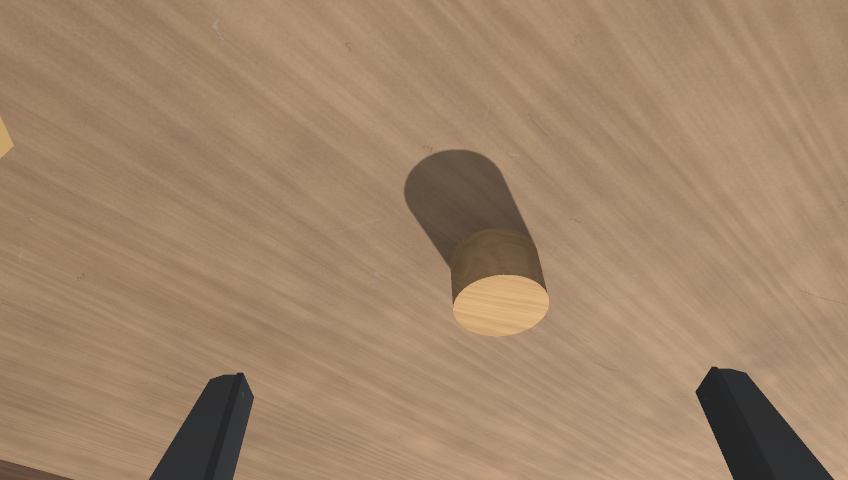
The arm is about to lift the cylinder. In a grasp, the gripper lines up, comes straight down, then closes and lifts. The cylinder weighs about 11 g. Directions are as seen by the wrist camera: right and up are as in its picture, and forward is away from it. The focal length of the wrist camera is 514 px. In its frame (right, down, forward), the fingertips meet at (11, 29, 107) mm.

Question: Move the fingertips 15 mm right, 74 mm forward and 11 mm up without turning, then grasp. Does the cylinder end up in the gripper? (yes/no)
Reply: yes
